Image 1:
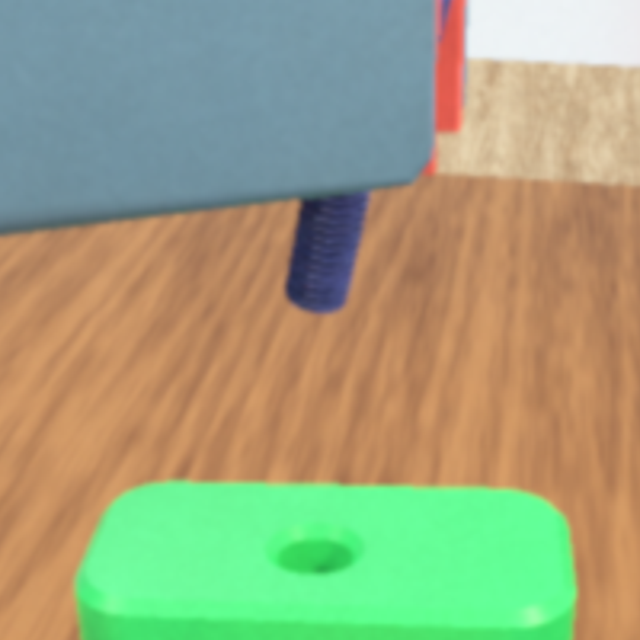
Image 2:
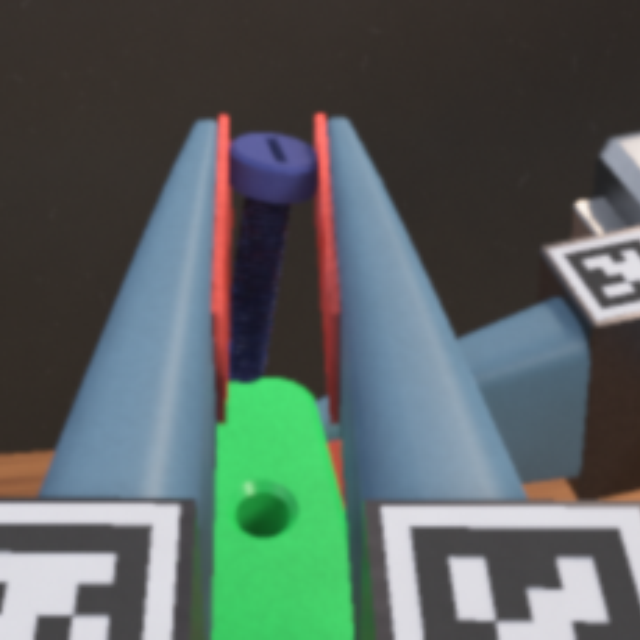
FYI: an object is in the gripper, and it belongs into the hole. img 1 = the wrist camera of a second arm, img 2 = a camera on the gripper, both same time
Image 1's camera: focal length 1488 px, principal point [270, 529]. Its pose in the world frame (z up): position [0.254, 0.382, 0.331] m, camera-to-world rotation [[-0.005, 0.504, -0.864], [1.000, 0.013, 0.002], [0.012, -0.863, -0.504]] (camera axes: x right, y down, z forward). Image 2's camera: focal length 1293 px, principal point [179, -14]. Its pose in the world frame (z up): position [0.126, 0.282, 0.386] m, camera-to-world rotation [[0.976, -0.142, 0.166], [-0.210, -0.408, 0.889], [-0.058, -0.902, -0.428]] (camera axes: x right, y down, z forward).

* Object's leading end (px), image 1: [315, 296]
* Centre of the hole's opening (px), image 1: [314, 548]
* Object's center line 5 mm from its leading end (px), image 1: [326, 239]
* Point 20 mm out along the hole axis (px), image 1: [308, 317]
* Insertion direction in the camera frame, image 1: [0.04, 0.86, 0.50]
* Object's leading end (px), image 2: [240, 371]
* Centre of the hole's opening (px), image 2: [262, 509]
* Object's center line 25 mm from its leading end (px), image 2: [275, 152]
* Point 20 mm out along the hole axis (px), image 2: [258, 379]
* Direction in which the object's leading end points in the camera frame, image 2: [-0.13, 0.96, 0.25]
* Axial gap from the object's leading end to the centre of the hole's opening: 0.0210 m
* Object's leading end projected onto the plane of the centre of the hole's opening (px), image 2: [246, 508]
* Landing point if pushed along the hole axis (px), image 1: [321, 536]
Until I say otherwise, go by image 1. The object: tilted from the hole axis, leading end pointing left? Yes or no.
Yes
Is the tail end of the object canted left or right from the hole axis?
Right
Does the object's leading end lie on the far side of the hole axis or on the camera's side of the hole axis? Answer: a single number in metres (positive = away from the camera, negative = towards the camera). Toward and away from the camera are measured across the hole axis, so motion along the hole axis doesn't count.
+0.0018
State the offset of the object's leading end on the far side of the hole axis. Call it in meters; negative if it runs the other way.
+0.0018
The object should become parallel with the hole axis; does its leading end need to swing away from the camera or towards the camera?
Towards
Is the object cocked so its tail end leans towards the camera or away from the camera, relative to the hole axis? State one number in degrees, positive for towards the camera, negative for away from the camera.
+13
